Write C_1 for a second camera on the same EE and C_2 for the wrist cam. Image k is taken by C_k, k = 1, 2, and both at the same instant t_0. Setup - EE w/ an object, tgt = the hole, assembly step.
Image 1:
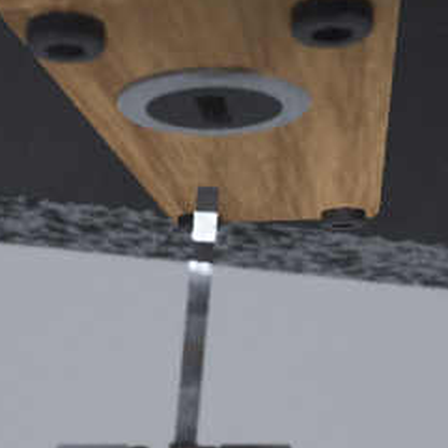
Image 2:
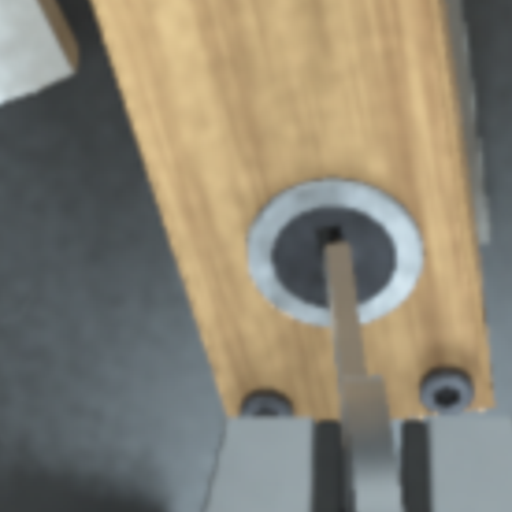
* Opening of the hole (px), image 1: (213, 109)
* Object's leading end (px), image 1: (208, 189)
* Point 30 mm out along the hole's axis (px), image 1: (213, 399)
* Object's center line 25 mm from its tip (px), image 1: (187, 419)
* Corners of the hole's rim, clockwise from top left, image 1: (193, 96), (223, 95), (233, 121), (205, 122)
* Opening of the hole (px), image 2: (334, 259)
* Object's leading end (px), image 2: (336, 260)
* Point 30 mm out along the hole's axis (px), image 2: (328, 442)
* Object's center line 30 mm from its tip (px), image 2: (360, 452)
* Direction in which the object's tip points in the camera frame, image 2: [-0.09, -0.66, 0.74]
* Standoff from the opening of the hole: 7 mm
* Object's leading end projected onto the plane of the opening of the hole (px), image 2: (337, 222)
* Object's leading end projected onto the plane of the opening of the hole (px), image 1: (208, 123)
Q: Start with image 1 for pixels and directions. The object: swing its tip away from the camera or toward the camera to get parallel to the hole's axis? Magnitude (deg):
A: Away, 0.9 deg
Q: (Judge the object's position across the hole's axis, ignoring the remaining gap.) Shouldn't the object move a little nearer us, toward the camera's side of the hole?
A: Yes
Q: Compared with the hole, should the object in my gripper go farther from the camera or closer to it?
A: It should go closer to the camera.
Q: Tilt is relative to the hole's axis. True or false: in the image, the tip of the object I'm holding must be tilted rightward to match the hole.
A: False
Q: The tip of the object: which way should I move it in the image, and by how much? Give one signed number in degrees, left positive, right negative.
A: 5.2°
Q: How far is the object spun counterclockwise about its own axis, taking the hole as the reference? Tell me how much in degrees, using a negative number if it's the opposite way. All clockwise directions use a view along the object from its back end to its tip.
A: -9.5
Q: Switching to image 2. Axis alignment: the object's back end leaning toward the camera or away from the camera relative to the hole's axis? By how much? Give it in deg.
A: Toward, 1.3 deg
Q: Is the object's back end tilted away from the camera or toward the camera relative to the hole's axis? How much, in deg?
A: Toward, 1.3 deg
